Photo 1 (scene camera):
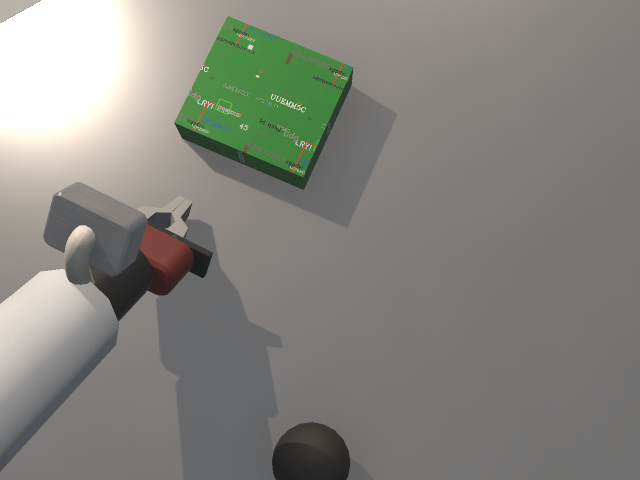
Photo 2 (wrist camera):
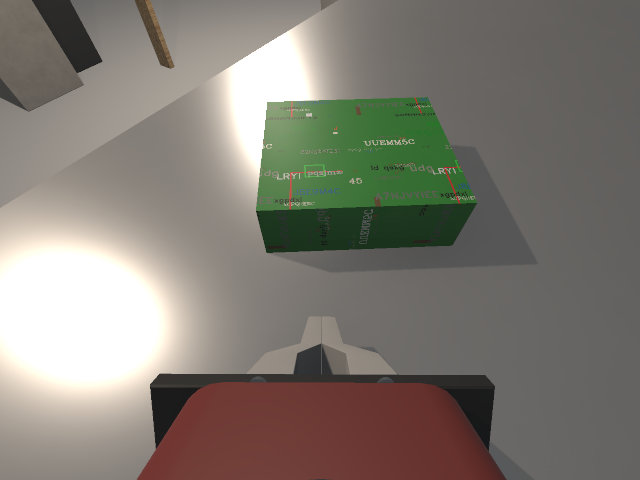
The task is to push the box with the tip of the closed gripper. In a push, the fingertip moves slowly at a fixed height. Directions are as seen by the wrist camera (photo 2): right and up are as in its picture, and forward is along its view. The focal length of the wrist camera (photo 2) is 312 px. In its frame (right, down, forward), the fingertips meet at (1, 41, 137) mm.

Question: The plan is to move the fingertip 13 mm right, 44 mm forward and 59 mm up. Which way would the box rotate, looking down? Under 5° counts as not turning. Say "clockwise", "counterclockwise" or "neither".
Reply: neither
